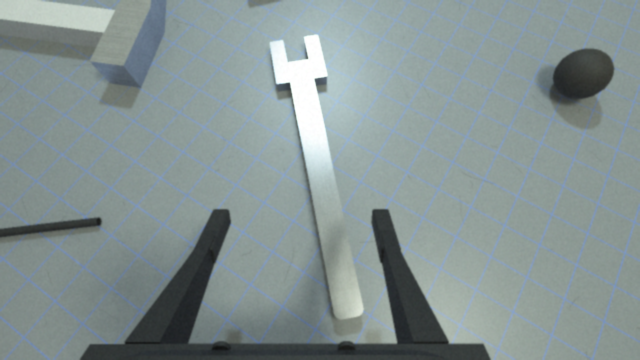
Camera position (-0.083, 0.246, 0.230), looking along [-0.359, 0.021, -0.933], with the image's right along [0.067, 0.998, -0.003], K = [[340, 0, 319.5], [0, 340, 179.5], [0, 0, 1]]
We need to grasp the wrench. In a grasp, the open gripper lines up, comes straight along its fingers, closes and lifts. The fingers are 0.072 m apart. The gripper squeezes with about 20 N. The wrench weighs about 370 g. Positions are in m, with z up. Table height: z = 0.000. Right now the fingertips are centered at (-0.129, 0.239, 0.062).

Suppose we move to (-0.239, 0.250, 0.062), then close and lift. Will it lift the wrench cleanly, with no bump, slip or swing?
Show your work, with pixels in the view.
Open fingertips: (252, 44) and (366, 44)
Their height above the table: 0.062 m
Way in: clear.
Between the pads: nothing. They close 0.064 m to the side of it.
Answer: No.
